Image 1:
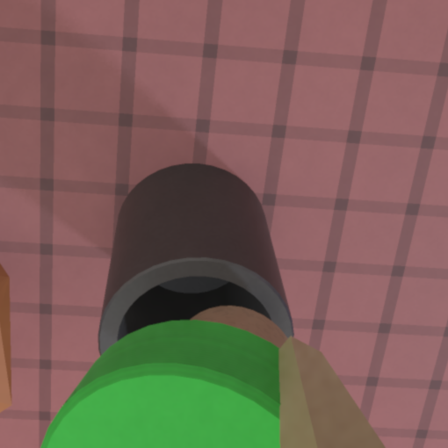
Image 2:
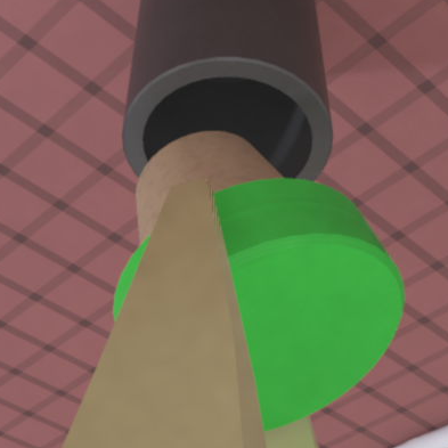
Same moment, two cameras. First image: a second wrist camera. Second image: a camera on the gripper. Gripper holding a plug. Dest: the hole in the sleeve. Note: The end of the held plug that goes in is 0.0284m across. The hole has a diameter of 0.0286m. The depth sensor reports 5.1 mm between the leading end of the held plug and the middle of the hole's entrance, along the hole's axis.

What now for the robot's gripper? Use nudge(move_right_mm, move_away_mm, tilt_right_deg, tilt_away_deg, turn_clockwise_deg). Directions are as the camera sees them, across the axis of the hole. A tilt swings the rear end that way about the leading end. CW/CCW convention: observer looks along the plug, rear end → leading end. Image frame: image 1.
nudge(-6.4, -1.2, 14, 13, 0)
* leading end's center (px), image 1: [234, 365]
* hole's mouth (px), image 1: [196, 343]
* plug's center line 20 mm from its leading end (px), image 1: [210, 436]
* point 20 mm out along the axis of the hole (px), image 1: [200, 430]
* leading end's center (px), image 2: [200, 184]
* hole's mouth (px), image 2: [227, 144]
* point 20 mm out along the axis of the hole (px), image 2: [227, 232]
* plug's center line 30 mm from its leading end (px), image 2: [260, 314]
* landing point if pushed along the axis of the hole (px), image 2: [200, 164]
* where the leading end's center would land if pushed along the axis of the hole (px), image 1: [232, 345]
